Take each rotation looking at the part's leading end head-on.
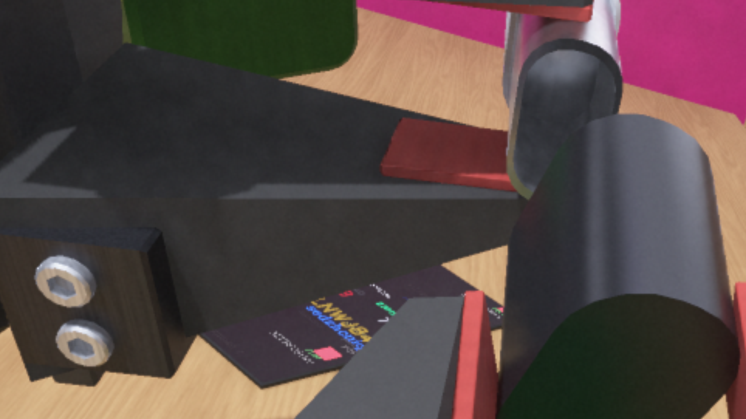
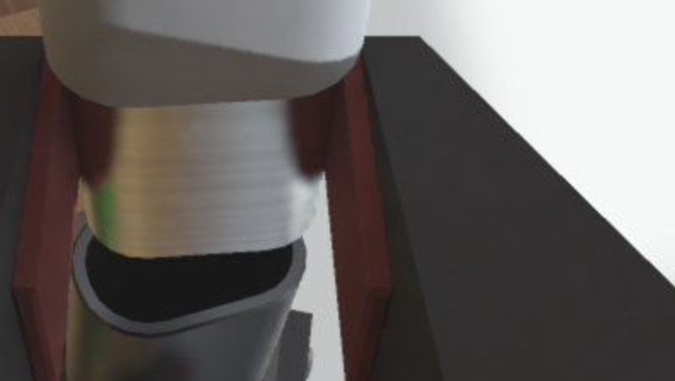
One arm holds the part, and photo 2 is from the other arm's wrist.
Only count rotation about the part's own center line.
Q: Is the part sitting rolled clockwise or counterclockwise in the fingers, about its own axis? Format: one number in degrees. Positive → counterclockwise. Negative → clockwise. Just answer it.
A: 30
